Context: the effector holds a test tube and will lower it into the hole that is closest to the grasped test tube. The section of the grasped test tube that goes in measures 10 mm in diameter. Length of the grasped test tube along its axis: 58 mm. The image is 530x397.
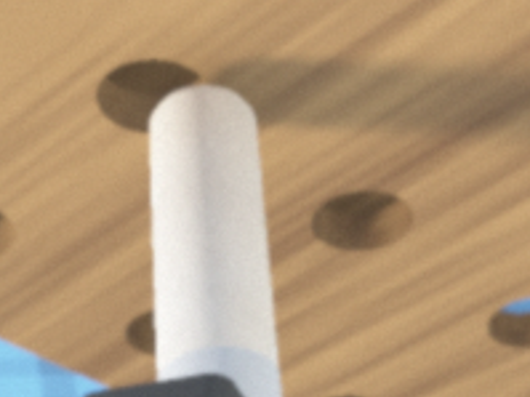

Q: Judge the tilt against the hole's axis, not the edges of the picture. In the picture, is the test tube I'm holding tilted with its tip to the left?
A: Yes
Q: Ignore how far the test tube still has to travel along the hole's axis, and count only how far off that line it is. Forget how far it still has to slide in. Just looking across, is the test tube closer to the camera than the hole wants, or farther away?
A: closer
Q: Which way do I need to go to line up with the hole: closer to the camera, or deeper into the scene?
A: Deeper into the scene.
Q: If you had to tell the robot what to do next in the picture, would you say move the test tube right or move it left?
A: I'd say move it left.
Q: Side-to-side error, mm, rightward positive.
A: 4.7 mm
